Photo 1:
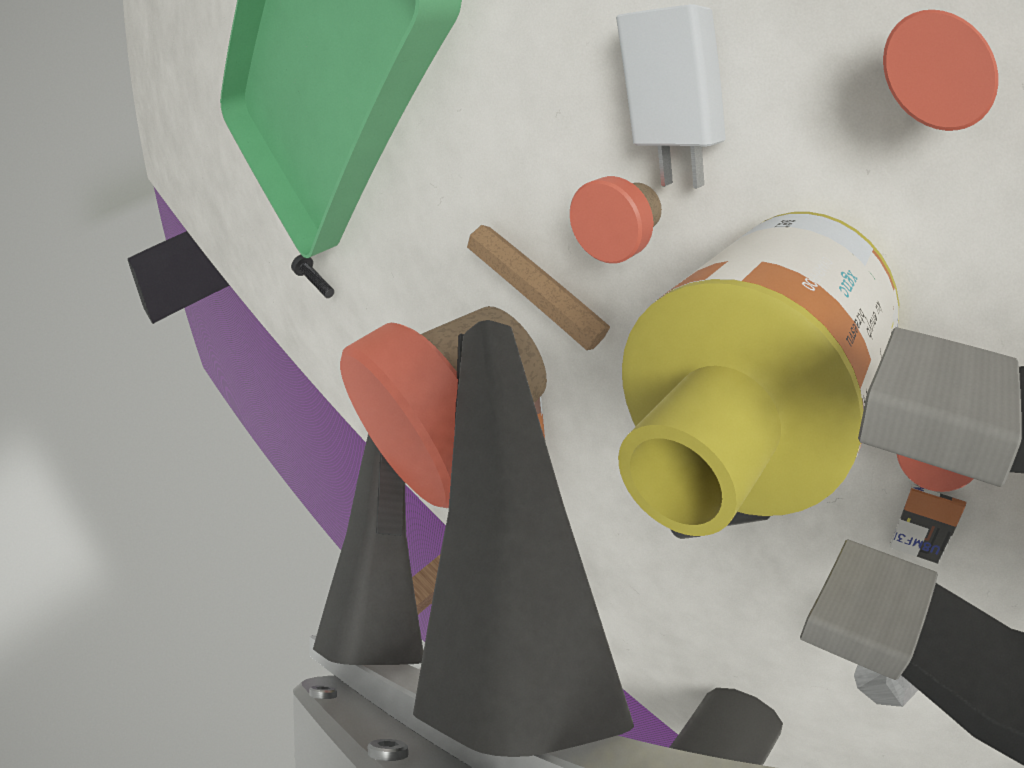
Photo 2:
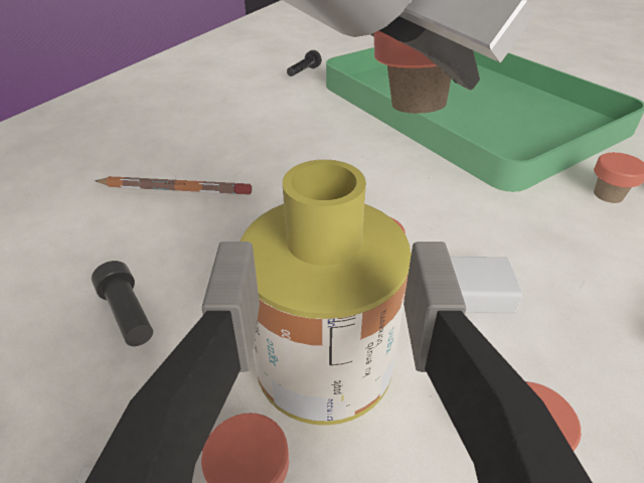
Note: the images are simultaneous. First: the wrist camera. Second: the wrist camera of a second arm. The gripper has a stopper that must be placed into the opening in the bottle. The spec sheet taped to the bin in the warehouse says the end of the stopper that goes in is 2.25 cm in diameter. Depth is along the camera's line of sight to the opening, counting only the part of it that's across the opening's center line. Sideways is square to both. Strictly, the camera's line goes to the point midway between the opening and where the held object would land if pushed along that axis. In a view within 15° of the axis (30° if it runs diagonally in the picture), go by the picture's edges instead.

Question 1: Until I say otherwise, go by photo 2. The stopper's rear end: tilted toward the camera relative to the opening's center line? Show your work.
Leading end at (419, 104)
10 mm back along its center line: (419, 76)
If it were straight, that would be at (422, 77)
The difference has a component of 1.1 px away from the camera
At about 1.11 px/mm, that's 1.1 / 1.11 = 1.0 mm
Its rear end leans asin(1.0 / 10) = 6° that way, so its leading end points toward the camera
So: No
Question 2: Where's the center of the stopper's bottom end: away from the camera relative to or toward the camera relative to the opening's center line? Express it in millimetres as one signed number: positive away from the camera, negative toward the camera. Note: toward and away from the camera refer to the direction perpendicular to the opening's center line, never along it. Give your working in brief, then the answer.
Photo 2: leading end at (419, 104), opening at (324, 181)
Photo 1: leading end at (508, 353), opening at (674, 483)
Let g be the gap along the axis, d the offset away from photo 2's camera, and s the offset to the right in photo 2
s ≈ 31.6 mm
In photo 2 it looks 27.8 mm out along the axis: 0.83 g + 0.55 d - 0.06 s = 27.8
In photo 1 it looks -37.6 mm across the axis (right is positive): -0.93 d - 0.38 s = -37.6
Solving: g = 17.5 mm, d = 27.5 mm
So: 27.5
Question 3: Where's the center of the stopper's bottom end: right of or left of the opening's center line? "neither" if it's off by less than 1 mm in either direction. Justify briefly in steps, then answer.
Leading end at (419, 104), opening at (324, 181)
Gap along the axis ≈ 17.5 mm
Pushed straight in, it lands at (413, 146)
Its miss has a component of 86.1 px right
Scale that way ≈ 2.73 px/mm
Offset = 86.1 / 2.73 = 31.5 mm
So: Right
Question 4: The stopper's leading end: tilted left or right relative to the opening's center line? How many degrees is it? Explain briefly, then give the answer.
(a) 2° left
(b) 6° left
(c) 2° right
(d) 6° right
Leading end at (419, 104)
10 mm back along its center line: (419, 76)
If it were straight, that would be at (422, 77)
The difference has a component of 2.8 px left
At about 2.89 px/mm, that's 2.8 / 2.89 = 1.0 mm
Its rear end leans asin(1.0 / 10) = 6° that way, so its leading end points right
So: d
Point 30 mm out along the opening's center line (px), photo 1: (591, 578)
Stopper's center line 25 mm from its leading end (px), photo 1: (397, 427)
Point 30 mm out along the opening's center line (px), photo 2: (324, 99)
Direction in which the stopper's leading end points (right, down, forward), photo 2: [0.09, 0.83, 0.55]
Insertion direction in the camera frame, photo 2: [0.00, 0.76, 0.65]
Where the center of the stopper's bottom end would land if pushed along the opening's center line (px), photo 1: (566, 316)
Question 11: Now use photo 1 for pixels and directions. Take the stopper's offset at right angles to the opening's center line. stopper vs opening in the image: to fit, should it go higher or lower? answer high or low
low
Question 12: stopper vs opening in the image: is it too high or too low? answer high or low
high
